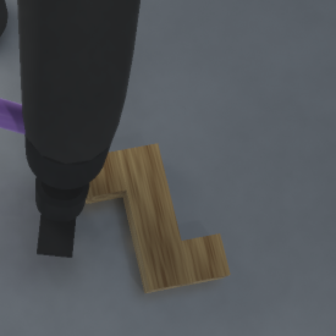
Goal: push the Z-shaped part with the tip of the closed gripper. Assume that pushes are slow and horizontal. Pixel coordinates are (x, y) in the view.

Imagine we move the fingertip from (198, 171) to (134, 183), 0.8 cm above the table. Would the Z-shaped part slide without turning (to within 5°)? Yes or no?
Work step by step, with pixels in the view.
In the view, it goes mostly left.
The center of mass is at (151, 218).
The push's line passes above the center of mass.
Pushing left, above the center of mass, turns it counterclockwise.
Answer: No
